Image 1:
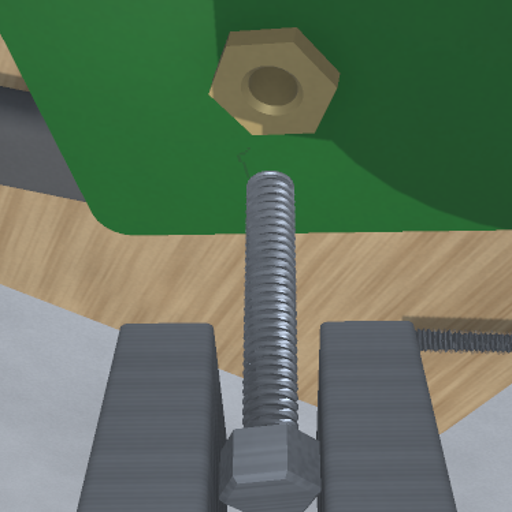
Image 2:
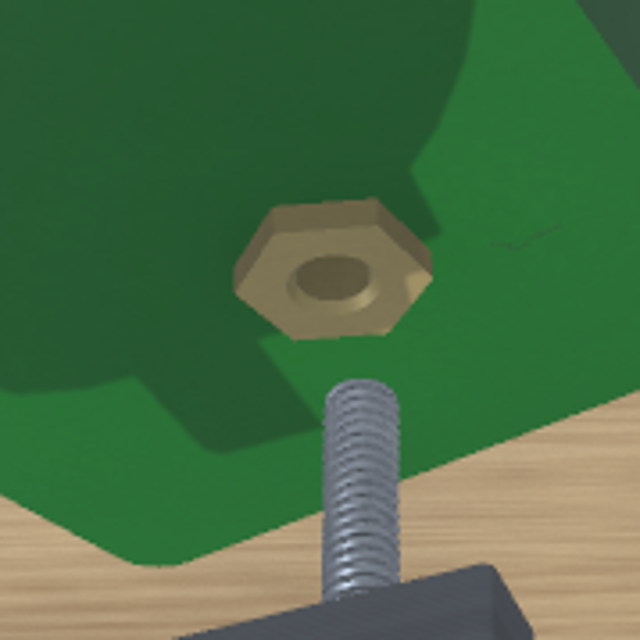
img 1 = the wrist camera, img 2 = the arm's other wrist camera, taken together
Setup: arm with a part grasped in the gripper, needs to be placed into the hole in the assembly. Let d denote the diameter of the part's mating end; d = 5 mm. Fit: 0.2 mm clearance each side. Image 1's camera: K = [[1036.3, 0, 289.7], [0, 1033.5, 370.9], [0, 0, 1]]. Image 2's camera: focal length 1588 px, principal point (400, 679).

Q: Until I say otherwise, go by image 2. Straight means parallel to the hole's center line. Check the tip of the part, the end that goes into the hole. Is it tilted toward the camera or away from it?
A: Away from it
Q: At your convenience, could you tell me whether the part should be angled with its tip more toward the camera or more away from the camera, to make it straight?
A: Toward
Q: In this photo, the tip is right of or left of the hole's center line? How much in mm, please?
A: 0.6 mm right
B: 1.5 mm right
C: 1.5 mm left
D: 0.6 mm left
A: B
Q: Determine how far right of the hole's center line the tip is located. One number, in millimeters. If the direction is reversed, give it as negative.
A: 1.5
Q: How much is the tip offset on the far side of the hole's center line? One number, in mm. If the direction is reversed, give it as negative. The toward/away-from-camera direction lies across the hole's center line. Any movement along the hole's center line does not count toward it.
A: -2.4
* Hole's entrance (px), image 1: (271, 91)
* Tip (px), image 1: (270, 185)
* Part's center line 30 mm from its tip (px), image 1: (270, 447)
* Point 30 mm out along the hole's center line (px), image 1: (217, 318)
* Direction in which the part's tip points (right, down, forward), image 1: [-0.01, -0.84, 0.54]
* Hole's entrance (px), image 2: (333, 285)
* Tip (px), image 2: (361, 401)
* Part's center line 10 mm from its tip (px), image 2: (361, 520)
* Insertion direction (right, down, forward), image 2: [-0.06, -0.92, 0.40]
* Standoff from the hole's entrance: 11.3 mm
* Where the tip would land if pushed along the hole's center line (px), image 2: (353, 263)
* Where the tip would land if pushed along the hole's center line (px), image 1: (287, 109)
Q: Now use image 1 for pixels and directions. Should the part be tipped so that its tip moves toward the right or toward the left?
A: Its tip should move toward the right.
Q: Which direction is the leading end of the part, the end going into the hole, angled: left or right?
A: left
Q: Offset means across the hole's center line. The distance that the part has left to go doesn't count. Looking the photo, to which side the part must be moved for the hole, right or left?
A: Left
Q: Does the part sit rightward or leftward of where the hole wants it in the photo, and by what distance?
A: Rightward, 2.1 mm
